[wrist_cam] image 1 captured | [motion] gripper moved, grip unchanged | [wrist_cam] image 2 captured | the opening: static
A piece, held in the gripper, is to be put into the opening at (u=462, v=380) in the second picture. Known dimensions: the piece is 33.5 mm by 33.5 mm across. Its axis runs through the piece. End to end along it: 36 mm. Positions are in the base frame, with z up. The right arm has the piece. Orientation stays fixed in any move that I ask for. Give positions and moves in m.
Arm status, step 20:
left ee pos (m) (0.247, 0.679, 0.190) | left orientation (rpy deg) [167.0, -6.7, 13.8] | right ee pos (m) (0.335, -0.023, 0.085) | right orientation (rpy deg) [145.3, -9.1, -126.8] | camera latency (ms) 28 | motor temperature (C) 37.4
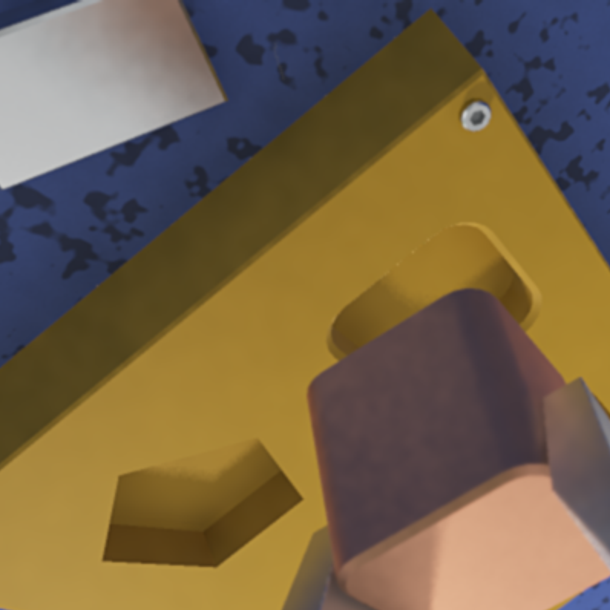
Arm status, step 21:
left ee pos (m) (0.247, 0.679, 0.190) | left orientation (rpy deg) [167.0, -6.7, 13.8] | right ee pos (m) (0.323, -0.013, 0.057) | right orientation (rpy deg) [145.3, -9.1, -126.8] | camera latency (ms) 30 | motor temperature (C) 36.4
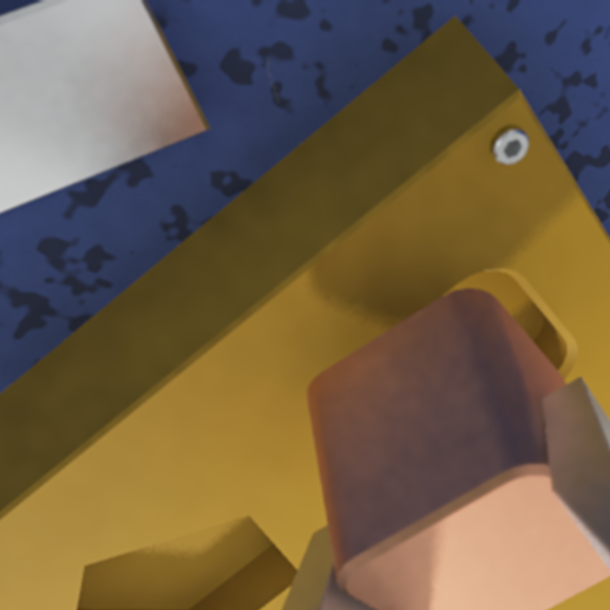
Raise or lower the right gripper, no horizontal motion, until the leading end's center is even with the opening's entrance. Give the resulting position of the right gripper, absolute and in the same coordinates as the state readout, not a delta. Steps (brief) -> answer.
Now at (0.323, -0.013, 0.057)
Move by (0.000, 0.000, -0.011)
x: 0.323 + 0.000 = 0.323
y: -0.013 + 0.000 = -0.013
z: 0.057 - 0.011 = 0.046
=> (0.323, -0.013, 0.046)

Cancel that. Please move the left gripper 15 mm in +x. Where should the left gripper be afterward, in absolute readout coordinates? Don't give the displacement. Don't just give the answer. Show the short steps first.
Now at (0.247, 0.679, 0.190)
Move by (0.015, 0.000, 0.000)
x: 0.247 + 0.015 = 0.262
y: 0.679 + 0.000 = 0.679
z: 0.190 + 0.000 = 0.190
=> (0.262, 0.679, 0.190)

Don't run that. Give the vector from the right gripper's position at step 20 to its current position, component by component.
(-0.012, 0.010, -0.028)
